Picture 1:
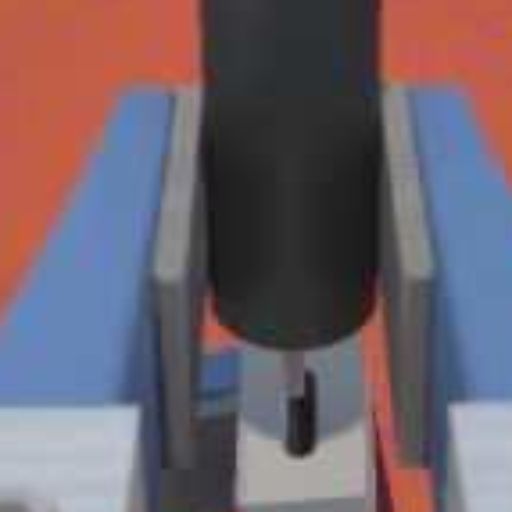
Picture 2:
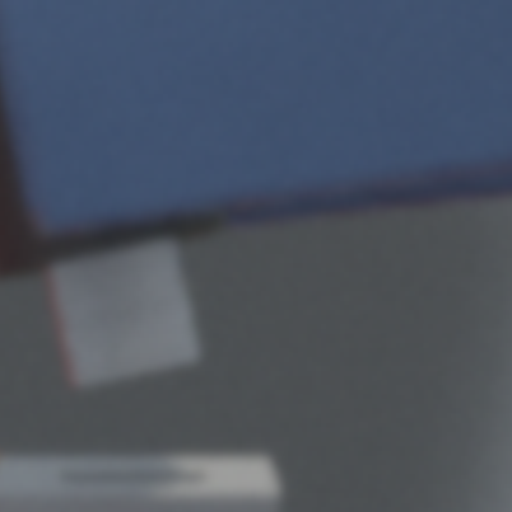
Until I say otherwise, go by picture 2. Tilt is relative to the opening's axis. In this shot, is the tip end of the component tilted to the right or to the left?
It's tilted to the right.
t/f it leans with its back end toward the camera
false
